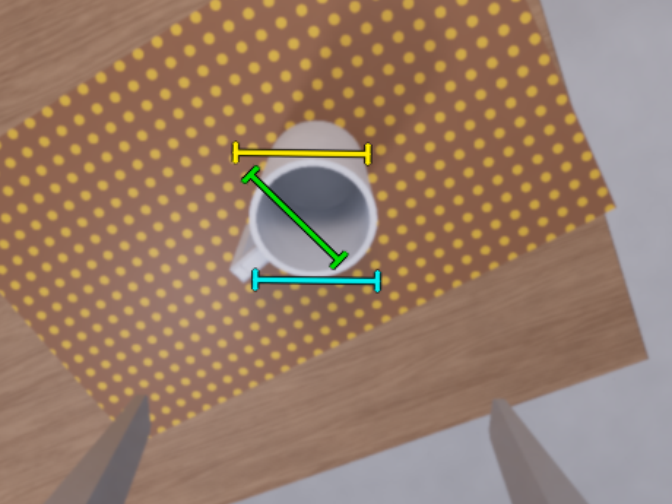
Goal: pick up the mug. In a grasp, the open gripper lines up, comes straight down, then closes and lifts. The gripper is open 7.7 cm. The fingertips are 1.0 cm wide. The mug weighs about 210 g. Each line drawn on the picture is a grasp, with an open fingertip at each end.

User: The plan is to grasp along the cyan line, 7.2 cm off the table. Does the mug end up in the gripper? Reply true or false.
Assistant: false
